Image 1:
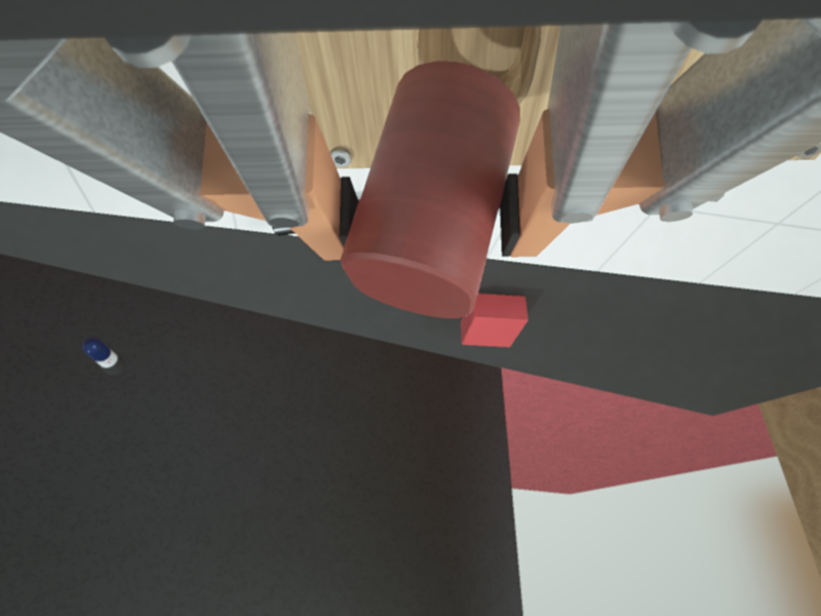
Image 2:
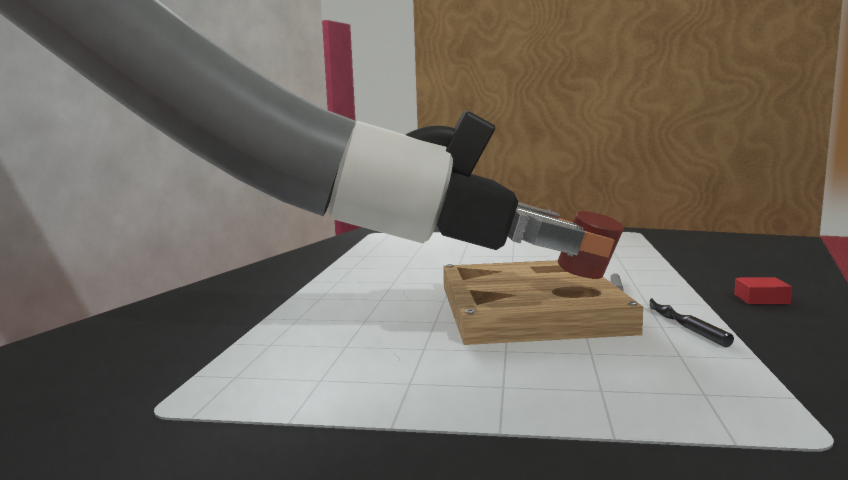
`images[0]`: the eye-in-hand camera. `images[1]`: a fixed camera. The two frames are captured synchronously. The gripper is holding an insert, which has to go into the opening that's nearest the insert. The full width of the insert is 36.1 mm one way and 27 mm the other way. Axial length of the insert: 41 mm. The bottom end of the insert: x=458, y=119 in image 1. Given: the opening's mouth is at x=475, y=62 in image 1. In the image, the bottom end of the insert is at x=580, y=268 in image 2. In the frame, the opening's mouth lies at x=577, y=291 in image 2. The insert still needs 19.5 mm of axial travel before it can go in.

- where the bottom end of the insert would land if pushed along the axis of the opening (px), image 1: x=455, y=64
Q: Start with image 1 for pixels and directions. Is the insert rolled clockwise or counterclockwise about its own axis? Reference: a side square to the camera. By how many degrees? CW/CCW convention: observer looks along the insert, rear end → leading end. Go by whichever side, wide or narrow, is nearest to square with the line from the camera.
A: counterclockwise, 9 degrees
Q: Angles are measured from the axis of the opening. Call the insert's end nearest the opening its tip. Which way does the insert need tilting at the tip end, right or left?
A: Left
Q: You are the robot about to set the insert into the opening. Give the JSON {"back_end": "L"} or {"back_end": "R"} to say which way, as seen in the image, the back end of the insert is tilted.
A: {"back_end": "L"}
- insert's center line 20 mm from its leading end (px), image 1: x=435, y=198
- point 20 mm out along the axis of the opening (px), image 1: x=480, y=118
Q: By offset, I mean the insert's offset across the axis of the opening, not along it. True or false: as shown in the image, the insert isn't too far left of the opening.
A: False
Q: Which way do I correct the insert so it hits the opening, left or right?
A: right
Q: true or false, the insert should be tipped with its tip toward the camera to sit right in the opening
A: false
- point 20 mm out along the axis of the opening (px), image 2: x=577, y=266
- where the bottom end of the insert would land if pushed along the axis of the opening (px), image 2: x=579, y=293
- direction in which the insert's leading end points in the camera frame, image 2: [-0.24, 0.87, 0.43]
